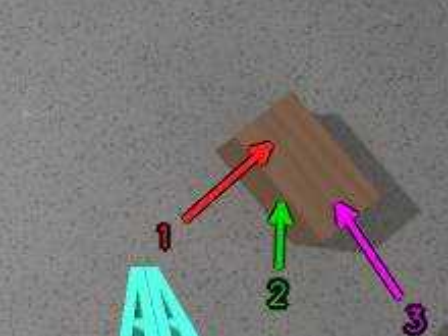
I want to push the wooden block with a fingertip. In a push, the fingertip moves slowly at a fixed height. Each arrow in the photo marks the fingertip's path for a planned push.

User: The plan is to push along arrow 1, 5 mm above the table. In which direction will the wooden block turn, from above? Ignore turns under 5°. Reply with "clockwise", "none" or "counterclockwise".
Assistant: clockwise
